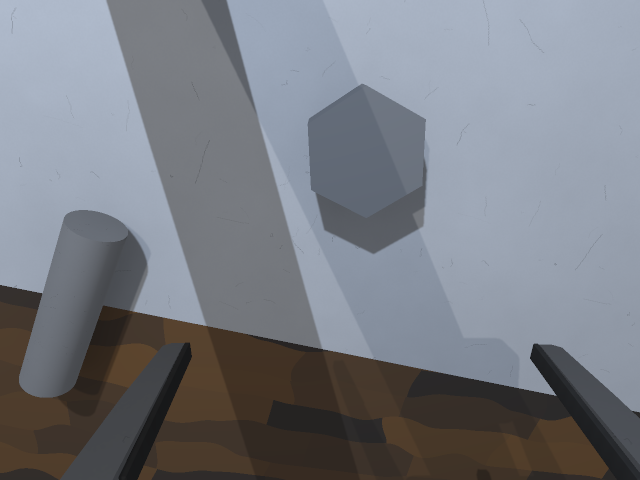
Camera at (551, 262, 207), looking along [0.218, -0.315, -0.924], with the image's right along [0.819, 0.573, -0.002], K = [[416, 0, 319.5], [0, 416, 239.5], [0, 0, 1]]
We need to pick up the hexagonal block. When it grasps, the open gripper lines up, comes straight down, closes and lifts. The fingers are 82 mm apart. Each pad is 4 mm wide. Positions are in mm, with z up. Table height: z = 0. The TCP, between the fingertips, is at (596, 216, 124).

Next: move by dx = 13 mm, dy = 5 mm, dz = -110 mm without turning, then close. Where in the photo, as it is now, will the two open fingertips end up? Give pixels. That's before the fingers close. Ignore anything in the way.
(284, 214) and (452, 215)

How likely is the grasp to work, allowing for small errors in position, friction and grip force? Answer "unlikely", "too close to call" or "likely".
unlikely
